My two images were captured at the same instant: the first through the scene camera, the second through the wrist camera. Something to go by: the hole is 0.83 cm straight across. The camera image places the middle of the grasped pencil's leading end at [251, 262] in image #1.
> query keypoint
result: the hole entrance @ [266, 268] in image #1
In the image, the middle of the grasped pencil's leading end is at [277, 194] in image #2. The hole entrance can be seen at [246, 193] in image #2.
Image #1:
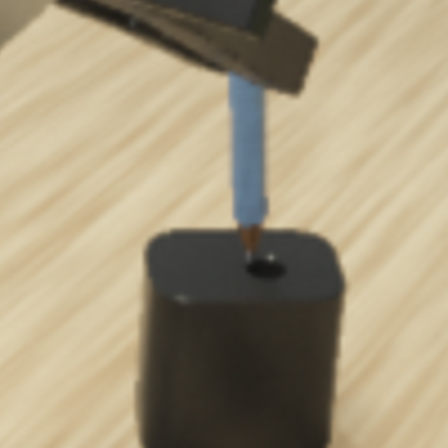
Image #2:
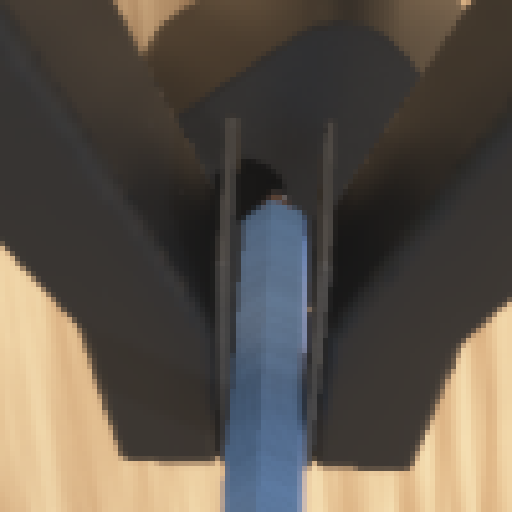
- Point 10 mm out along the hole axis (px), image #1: [270, 225]
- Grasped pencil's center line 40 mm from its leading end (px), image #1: [247, 93]
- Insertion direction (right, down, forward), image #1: [-0.06, 0.93, 0.37]
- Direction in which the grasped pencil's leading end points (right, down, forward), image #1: [0.03, 0.90, 0.43]
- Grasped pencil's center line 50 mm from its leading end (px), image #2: [268, 390]
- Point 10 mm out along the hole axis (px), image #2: [239, 235]
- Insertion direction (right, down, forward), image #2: [-0.05, -0.53, 0.85]
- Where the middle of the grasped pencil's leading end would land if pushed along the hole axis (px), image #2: [277, 193]
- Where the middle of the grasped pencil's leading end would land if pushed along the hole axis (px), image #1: [251, 263]
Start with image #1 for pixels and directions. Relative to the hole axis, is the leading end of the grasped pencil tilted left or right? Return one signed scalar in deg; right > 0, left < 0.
+5.3
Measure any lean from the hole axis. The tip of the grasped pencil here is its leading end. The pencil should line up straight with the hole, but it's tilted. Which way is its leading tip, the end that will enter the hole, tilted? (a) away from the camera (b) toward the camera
a
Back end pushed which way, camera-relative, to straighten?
Away from the camera.
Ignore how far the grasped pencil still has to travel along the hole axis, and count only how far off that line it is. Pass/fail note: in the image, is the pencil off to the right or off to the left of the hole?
Off to the left
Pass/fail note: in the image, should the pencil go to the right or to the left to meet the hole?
To the right
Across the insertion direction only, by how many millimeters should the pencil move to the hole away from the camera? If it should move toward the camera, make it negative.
-2 mm
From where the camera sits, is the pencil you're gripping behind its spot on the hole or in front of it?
Behind
